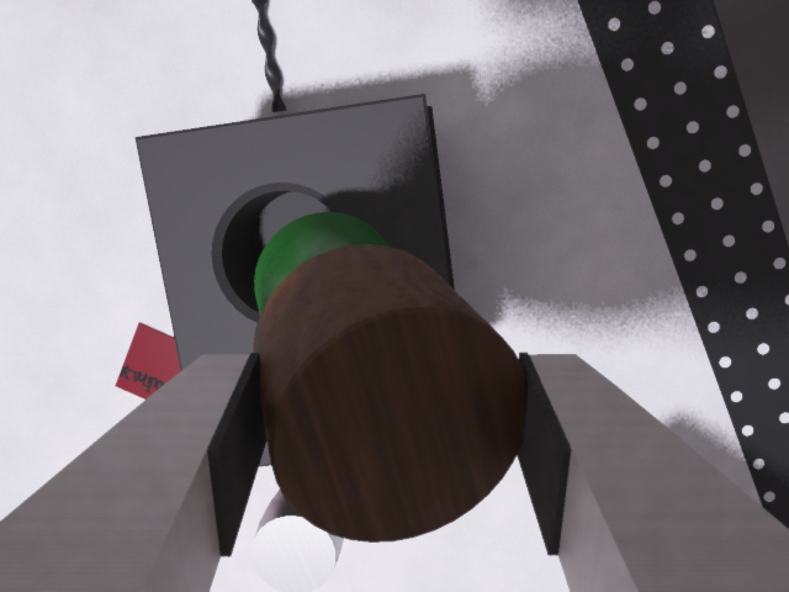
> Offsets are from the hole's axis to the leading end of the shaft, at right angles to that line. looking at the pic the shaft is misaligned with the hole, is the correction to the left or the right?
to the left
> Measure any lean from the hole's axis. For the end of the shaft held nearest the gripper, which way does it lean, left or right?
right
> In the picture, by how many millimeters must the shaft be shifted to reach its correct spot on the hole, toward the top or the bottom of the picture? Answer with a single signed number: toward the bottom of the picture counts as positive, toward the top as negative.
-3.0 mm
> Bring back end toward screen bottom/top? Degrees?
Toward screen top, 11°
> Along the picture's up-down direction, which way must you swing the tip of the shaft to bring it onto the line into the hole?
Downward
